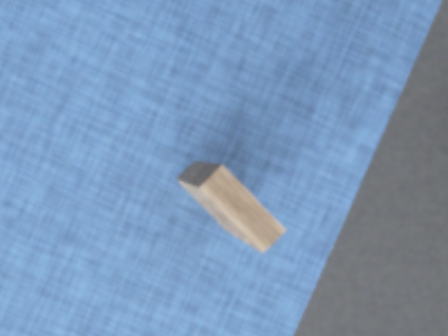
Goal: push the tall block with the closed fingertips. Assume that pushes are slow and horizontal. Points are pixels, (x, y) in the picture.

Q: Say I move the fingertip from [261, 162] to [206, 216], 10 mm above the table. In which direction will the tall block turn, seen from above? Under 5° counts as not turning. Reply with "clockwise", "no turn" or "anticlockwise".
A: clockwise
